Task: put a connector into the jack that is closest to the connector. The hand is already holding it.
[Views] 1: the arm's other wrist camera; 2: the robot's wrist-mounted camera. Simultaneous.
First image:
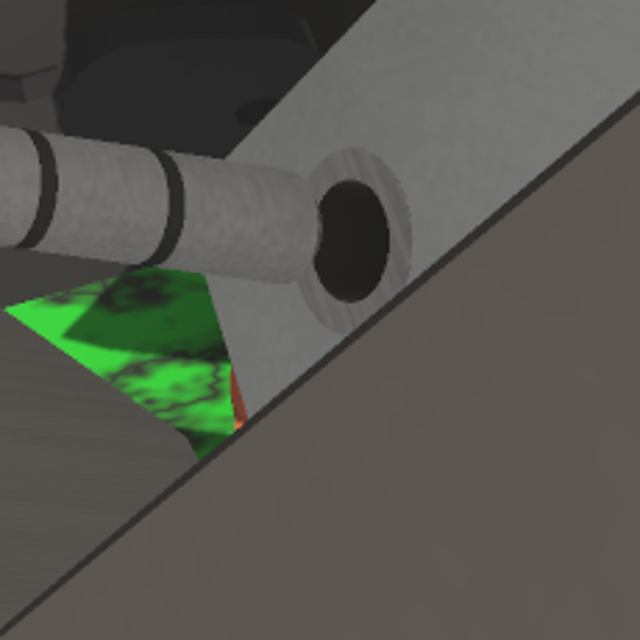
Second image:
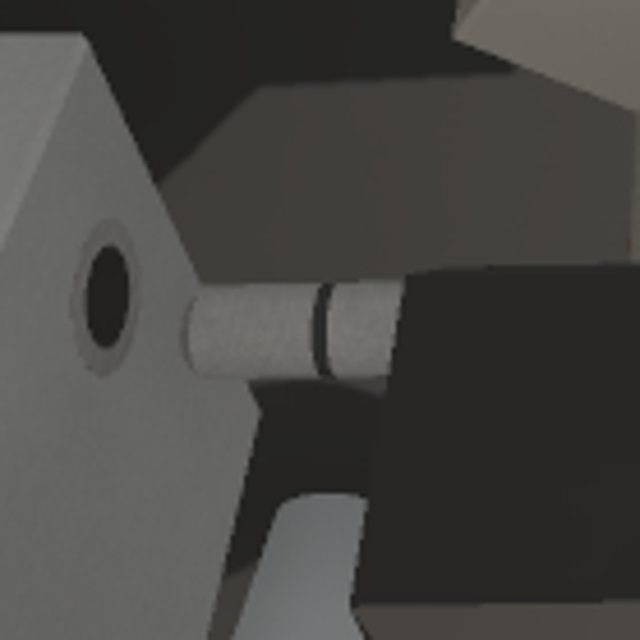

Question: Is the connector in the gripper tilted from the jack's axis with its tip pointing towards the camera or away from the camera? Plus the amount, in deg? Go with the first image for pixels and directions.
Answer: 0°
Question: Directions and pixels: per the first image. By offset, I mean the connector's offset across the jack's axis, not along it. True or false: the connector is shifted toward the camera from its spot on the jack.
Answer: True
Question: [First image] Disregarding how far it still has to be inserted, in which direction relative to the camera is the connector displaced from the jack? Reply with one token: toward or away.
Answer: toward
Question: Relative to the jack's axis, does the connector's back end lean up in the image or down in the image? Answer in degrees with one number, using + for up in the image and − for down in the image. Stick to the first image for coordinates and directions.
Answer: 0
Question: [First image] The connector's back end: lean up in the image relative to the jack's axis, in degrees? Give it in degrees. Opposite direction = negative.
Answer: 0
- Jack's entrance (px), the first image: [349, 240]
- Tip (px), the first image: [296, 228]
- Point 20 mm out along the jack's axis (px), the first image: [35, 195]
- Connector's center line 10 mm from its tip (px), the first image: [136, 205]
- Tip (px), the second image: [192, 332]
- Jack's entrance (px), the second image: [107, 296]
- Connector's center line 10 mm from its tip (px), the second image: [339, 329]
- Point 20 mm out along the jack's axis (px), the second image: [403, 291]
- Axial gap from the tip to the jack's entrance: 5.4 mm
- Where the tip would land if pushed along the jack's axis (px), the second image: [113, 333]
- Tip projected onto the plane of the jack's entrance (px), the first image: [381, 240]
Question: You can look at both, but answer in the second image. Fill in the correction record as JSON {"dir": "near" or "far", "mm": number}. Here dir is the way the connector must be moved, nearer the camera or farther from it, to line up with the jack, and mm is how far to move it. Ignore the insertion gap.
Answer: {"dir": "near", "mm": 1.2}
